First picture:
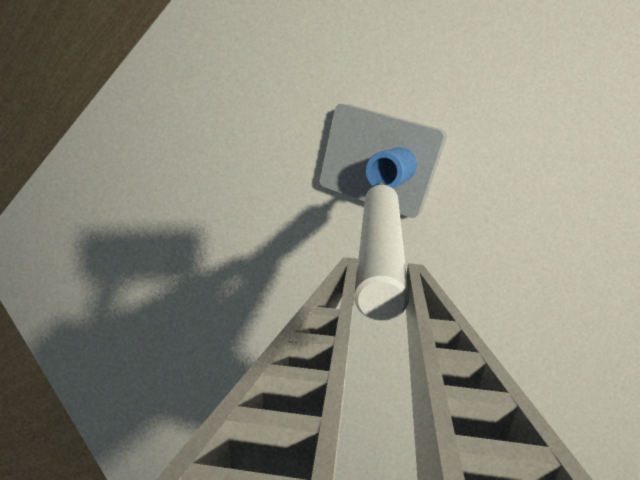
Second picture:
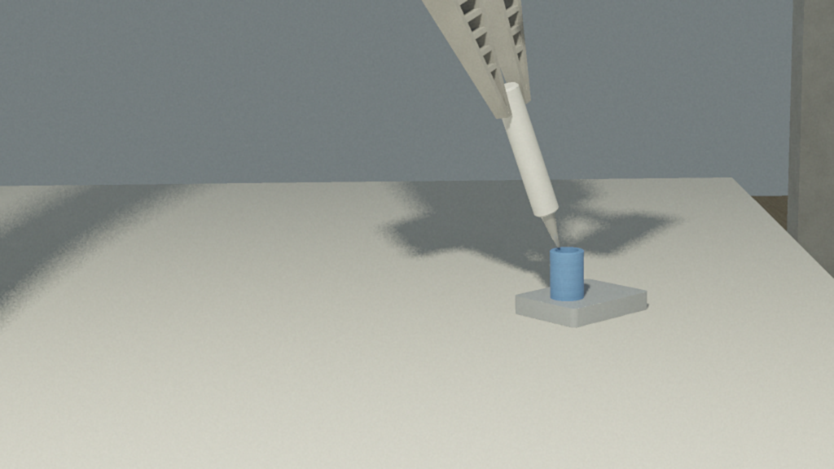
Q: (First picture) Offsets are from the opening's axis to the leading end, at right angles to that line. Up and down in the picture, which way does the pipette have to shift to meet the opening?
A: Up

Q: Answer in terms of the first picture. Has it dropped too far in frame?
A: Yes

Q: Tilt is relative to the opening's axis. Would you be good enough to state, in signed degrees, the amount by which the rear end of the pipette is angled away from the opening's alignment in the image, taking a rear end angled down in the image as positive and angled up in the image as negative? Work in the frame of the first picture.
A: +16°

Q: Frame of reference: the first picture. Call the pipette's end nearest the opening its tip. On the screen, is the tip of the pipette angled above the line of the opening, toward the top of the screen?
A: Yes

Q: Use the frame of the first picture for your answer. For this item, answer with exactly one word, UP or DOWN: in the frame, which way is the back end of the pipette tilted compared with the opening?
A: DOWN

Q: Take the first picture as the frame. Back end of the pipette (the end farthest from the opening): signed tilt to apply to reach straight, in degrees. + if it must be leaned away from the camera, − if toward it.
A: 13°

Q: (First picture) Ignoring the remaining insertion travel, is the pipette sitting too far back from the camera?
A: Yes.

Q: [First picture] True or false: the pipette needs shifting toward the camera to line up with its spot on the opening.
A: True
